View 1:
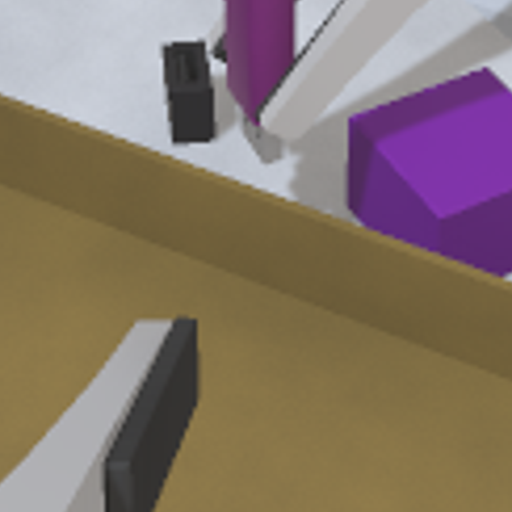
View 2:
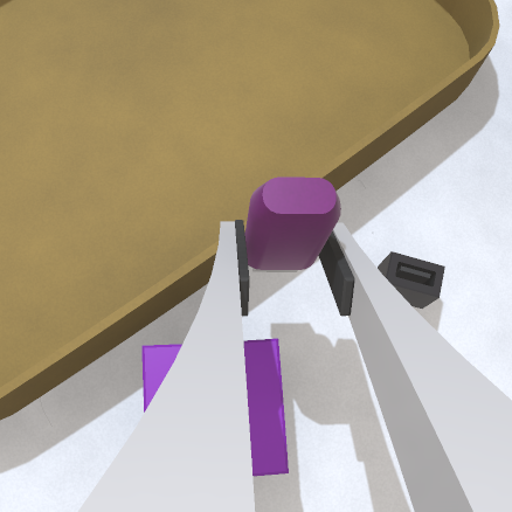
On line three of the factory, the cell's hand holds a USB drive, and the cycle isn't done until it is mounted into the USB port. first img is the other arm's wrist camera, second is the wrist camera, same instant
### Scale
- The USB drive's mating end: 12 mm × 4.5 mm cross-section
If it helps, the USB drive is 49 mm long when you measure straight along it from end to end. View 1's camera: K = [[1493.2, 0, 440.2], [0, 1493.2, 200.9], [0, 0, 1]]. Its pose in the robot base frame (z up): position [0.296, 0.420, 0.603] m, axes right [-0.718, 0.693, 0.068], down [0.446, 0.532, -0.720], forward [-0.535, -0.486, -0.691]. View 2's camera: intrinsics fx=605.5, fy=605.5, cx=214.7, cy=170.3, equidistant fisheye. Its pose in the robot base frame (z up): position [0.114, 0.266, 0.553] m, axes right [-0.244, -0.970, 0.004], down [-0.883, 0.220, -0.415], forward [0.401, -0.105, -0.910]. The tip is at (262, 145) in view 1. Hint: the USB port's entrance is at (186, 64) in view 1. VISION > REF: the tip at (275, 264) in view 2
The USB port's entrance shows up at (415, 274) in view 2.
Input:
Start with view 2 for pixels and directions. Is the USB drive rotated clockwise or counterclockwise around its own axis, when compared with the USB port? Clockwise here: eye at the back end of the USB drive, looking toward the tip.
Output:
counterclockwise

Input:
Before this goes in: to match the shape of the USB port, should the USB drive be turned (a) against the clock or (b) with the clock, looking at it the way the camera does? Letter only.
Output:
b

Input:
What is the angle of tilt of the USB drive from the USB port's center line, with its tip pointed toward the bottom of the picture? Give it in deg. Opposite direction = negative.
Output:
0
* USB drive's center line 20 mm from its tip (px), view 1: (260, 69)
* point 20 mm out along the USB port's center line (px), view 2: (438, 254)
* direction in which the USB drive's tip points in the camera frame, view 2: [0.00, 0.41, 0.91]
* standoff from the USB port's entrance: 10.5 mm
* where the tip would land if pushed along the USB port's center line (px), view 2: (271, 274)
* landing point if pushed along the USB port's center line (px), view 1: (263, 182)

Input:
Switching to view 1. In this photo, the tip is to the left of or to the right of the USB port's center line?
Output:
right
